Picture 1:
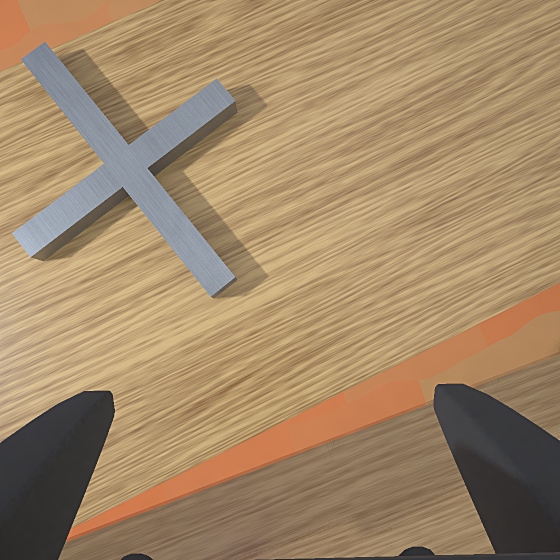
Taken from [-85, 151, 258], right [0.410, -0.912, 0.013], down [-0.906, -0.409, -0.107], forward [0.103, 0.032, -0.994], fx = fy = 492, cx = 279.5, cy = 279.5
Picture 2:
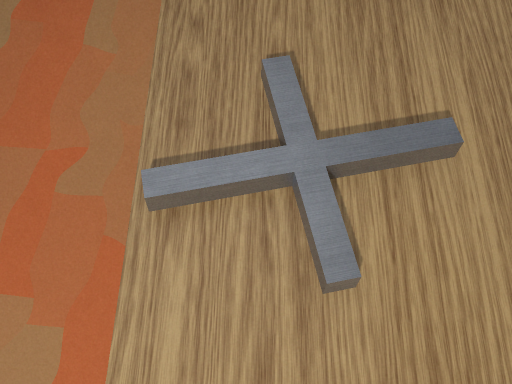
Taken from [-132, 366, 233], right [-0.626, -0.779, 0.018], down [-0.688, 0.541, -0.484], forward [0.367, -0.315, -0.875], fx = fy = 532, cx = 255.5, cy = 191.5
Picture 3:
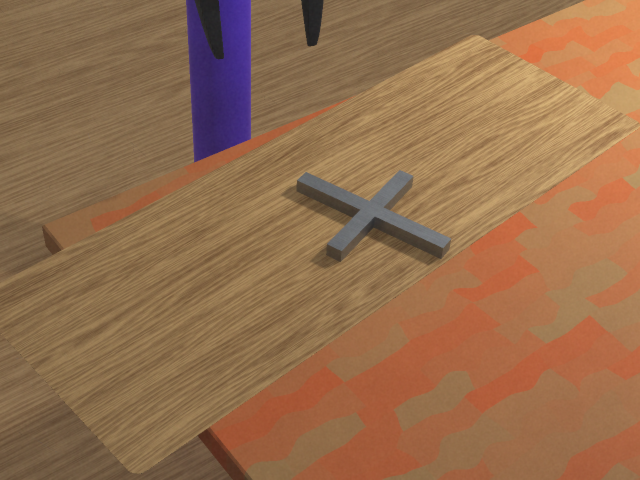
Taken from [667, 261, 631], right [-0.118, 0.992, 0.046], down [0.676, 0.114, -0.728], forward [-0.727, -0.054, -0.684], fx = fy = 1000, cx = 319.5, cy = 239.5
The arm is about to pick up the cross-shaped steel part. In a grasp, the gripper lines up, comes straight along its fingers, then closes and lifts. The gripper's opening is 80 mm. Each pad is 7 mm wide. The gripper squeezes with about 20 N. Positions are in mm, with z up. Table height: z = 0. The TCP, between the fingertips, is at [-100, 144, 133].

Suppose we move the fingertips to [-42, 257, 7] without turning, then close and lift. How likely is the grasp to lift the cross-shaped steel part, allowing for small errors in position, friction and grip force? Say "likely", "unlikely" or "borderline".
unlikely

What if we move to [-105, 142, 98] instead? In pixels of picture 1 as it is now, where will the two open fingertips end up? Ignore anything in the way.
[150, 404] and [400, 399]

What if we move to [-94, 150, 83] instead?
[152, 360] and [380, 356]

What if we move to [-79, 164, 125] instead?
[92, 296] and [386, 291]

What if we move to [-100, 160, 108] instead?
[93, 369] and [360, 364]

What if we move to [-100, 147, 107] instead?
[133, 386] and [397, 381]

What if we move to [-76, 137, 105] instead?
[198, 325] and [455, 321]
